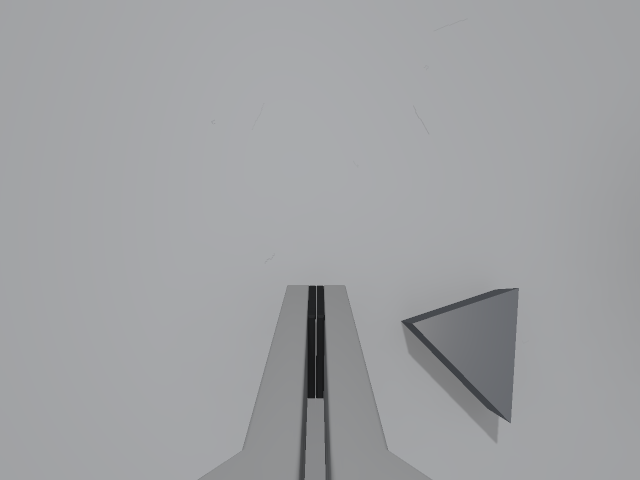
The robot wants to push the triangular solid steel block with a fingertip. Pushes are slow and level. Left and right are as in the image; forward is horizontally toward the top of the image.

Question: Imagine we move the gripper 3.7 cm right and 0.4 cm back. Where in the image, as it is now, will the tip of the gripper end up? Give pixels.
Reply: (449, 338)

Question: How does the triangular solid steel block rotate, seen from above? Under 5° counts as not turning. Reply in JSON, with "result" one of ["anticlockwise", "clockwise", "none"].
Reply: {"result": "clockwise"}
